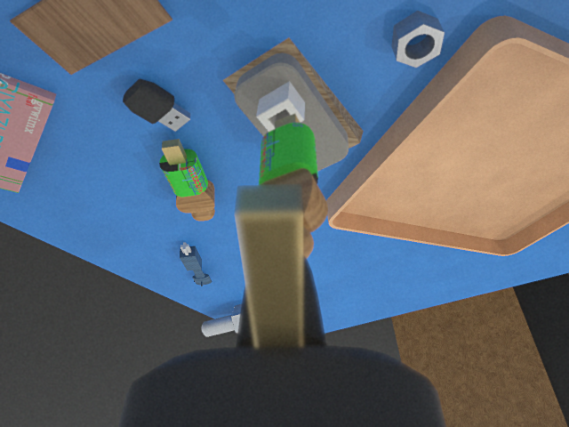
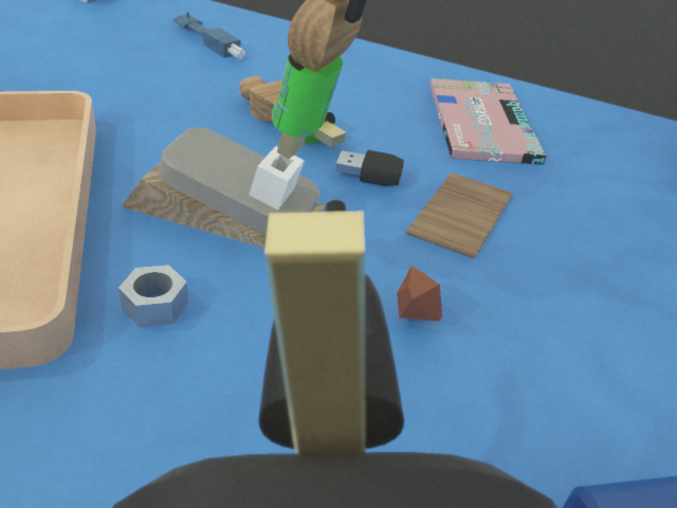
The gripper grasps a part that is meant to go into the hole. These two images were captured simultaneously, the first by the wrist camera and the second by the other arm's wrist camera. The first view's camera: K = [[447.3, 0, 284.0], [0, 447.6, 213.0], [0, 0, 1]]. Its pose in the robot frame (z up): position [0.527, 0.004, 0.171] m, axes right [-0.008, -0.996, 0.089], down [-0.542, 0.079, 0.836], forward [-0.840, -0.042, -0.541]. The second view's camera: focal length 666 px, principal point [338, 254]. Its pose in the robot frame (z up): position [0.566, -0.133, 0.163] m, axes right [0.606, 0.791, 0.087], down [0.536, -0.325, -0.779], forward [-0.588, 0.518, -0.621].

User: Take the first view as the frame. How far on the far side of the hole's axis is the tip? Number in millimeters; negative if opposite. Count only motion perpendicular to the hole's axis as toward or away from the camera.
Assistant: -5.9
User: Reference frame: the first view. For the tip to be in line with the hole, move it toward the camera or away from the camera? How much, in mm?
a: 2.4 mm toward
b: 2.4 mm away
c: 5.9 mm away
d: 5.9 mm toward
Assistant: c
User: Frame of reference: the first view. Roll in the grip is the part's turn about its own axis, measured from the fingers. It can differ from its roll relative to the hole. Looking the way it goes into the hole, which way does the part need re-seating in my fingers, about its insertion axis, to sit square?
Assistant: Clockwise
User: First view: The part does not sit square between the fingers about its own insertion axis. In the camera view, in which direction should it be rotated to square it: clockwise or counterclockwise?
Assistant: Clockwise
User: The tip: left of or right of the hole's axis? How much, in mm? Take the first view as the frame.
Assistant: right, 3.3 mm
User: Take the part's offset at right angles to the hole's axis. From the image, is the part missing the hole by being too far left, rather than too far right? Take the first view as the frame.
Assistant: No
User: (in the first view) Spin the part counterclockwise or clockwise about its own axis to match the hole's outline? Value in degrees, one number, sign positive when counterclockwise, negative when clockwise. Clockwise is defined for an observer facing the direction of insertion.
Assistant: 8.9
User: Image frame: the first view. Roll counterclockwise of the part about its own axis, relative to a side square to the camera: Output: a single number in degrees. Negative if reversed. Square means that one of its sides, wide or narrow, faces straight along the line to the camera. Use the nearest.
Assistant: 24.6
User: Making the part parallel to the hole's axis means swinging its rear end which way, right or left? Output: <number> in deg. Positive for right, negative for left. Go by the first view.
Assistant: -3.0
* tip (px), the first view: [287, 122]
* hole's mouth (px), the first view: [280, 118]
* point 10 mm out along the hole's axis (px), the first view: [278, 132]
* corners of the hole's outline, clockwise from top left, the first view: [267, 119], [285, 109], [292, 118], [274, 128]
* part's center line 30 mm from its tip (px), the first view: [288, 168]
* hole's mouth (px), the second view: [282, 162]
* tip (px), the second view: [289, 151]
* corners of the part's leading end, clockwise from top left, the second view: [277, 152], [290, 142], [301, 149], [288, 159]
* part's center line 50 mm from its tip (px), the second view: [325, 26]
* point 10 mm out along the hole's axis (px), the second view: [289, 141]
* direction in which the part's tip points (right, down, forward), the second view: [-0.28, 0.67, 0.68]
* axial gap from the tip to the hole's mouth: 10.8 mm
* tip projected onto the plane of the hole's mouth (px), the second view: [281, 173]
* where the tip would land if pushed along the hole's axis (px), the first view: [288, 107]
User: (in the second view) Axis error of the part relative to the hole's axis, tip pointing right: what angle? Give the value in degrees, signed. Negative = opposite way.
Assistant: 2.1
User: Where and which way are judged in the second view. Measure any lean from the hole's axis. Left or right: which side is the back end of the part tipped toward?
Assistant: Left
